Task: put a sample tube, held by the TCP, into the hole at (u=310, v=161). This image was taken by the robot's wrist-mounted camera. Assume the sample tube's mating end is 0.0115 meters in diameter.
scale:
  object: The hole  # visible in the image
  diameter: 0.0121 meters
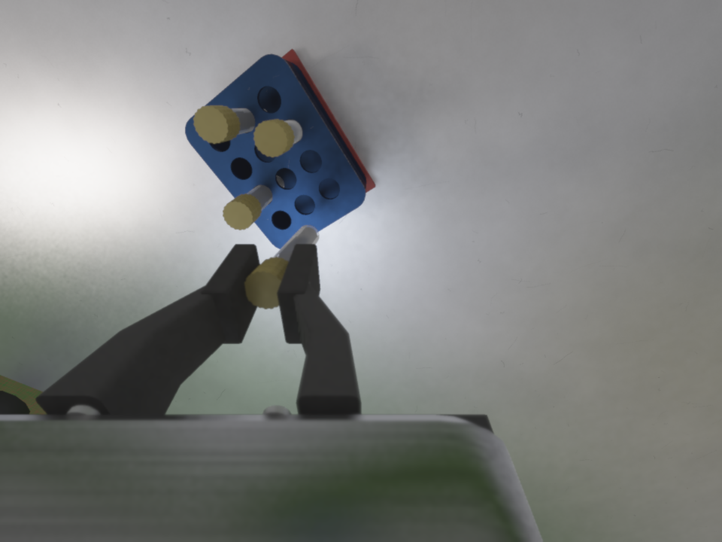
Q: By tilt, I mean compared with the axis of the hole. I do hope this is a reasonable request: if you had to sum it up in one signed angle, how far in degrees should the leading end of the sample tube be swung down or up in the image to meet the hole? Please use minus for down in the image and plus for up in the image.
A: +5.5°
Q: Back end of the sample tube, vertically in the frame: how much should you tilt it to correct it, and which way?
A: 5.5°, down
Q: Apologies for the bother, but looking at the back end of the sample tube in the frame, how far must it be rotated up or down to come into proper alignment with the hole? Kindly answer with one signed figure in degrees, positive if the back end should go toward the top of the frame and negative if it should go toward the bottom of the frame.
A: -5.5°
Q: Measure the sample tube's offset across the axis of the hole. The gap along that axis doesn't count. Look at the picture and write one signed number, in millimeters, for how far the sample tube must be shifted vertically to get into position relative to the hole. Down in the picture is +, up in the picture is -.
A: -33.7 mm
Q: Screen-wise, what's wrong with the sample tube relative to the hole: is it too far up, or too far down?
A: It's too far down on the screen.
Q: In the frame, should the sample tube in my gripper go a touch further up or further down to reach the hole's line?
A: up
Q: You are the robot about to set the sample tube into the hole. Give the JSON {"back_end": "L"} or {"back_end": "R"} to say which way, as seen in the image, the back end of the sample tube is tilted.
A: {"back_end": "L"}
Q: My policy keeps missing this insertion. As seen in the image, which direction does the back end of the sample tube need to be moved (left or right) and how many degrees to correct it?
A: Right, 2.2 degrees
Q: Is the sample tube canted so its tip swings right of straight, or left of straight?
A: Right
